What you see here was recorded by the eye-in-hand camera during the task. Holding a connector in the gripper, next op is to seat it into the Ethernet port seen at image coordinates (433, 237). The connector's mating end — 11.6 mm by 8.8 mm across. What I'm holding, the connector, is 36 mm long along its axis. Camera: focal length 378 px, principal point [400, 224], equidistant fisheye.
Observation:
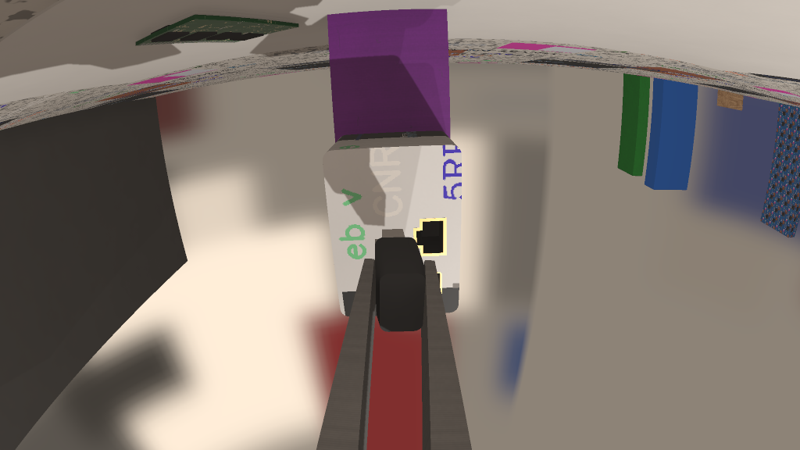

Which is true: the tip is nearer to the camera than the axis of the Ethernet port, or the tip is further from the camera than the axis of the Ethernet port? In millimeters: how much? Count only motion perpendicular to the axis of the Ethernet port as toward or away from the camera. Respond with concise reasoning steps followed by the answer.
Tip at [392, 245], Ethernet port at [433, 237]
Gap along the axis ≈ 10.1 mm
Pushed straight in, it lands at [392, 233]
Its miss has a component of 8.1 px nearer to the camera
Scale that way ≈ 2.65 px/mm
Offset = 8.1 / 2.65 = 3.1 mm
Answer: 3.1 mm nearer

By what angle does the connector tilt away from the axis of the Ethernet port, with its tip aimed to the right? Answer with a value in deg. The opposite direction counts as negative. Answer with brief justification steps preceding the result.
Tip at [392, 245]
30 mm back along its center line: [399, 290]
If it were straight, that would be at [391, 296]
The difference has a component of 9.4 px to the right
At about 4.02 px/mm, that's 9.4 / 4.02 = 2.3 mm
Its back end leans asin(2.3 / 30) = 4° that way, so its tip points to the left
Answer: -4

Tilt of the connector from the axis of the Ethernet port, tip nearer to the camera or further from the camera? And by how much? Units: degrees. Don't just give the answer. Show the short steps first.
Tip at [392, 245]
30 mm back along its center line: [399, 290]
If it were straight, that would be at [391, 296]
The difference has a component of 4.3 px nearer to the camera
At about 3.4 px/mm, that's 4.3 / 3.4 = 1.3 mm
Its back end leans asin(1.3 / 30) = 2° that way, so its tip points further from the camera
Answer: 2 deg further
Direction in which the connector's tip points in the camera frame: [-0.08, -0.32, 0.94]
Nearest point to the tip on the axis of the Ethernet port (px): [436, 249]
